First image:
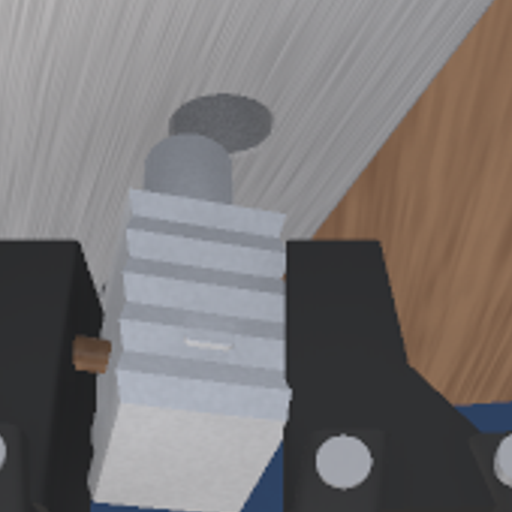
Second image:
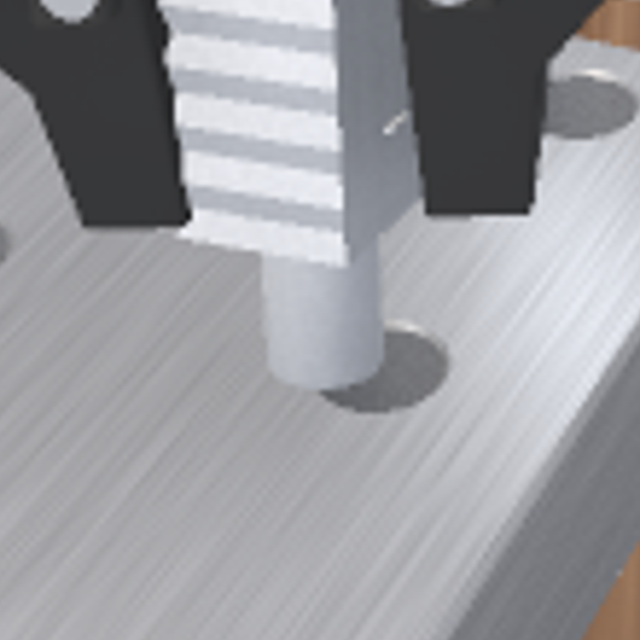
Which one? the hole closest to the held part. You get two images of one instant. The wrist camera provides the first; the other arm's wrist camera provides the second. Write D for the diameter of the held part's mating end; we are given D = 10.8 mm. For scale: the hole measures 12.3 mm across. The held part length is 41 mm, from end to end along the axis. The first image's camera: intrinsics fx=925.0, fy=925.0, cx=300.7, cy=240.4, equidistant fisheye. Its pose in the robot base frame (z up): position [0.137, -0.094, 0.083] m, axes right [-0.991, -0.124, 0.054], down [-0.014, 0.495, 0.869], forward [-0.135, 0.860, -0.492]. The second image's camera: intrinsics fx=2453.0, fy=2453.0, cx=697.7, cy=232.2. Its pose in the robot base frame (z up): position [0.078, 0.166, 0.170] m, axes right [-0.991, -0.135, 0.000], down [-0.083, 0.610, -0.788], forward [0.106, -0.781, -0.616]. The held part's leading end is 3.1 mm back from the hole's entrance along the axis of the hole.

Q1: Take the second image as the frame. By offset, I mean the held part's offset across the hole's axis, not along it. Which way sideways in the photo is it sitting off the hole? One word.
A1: left
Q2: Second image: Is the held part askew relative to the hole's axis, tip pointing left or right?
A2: left
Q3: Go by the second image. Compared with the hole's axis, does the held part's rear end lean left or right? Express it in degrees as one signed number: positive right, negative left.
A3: 3.3
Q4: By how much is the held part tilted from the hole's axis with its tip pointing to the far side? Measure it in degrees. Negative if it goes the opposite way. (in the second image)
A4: -11.8
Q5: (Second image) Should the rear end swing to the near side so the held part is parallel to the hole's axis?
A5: yes
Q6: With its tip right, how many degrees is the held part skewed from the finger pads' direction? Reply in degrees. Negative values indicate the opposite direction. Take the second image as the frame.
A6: -4.0
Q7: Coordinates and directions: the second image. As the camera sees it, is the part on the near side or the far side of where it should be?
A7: the near side
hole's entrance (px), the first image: (222,128)
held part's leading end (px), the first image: (188,165)
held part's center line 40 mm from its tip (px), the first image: (185,457)
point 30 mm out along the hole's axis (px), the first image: (226,359)
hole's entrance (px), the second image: (380,365)
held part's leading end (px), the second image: (326,362)
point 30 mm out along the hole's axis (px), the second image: (353,108)
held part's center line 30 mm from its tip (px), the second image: (310,64)
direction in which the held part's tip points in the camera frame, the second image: [-0.02, 0.90, 0.44]
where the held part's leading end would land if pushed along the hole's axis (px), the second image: (329,387)
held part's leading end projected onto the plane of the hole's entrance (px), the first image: (188,144)
